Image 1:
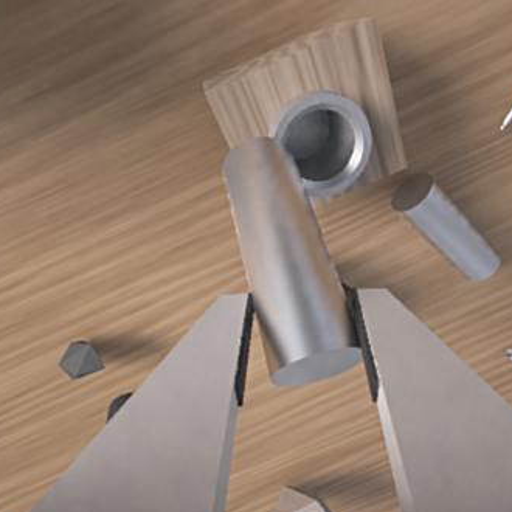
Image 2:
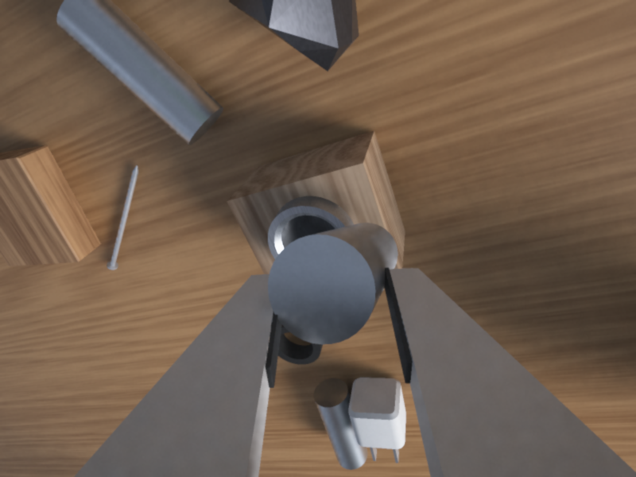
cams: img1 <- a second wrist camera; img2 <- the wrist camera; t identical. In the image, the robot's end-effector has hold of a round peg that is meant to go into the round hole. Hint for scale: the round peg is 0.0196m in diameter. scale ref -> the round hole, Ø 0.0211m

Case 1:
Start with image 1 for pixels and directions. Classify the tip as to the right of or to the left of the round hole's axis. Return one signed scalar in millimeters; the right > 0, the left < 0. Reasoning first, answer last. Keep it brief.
Tip at [258, 165], round hole at [322, 148]
Gap along the axis ≈ 4.6 mm
Pushed straight in, it lands at [256, 161]
Its miss has a component of 66.8 px to the left
Scale that way ≈ 3.42 px/mm
Offset = 66.8 / 3.42 = 19.5 mm
Answer: -19.5
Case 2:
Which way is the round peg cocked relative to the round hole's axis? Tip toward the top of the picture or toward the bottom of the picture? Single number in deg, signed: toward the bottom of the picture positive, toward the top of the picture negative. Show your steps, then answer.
Tip at [258, 165]
50 mm back along its center line: [308, 333]
If it were straight, that would be at [301, 252]
The difference has a component of 98.7 px toward the bottom of the picture
At about 4.4 px/mm, that's 98.7 / 4.4 = 22.4 mm
Its rear end leans asin(22.4 / 50) = 27° that way, so its tip points toward the top of the picture
Answer: -27
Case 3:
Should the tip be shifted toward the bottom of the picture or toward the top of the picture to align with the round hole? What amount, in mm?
2.6 mm up
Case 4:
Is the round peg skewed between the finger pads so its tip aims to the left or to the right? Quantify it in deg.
13° left
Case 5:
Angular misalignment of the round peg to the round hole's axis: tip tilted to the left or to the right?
Left
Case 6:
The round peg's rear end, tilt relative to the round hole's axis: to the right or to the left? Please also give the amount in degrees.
4° right
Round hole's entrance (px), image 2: [309, 245]
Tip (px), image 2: [366, 253]
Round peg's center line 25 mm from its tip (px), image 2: [352, 264]
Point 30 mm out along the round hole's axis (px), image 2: [283, 303]
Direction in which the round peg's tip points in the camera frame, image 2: [0.26, -0.07, 0.96]
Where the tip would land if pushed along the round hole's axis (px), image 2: [367, 245]
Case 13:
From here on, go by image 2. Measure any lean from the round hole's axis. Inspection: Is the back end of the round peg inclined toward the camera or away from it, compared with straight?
The back end is inclined 25° toward the camera.
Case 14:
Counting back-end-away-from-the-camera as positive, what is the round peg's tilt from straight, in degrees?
-25 degrees
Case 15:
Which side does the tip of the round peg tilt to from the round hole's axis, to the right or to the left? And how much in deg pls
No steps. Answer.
10° right
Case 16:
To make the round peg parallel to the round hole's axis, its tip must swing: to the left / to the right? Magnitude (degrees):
10° left
